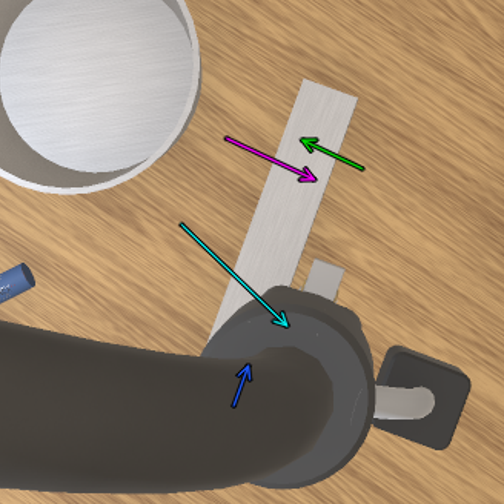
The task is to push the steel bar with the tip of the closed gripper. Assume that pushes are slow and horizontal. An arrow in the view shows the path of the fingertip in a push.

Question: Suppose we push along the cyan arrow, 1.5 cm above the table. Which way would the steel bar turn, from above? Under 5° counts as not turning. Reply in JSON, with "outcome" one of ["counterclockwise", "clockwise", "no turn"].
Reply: {"outcome": "counterclockwise"}
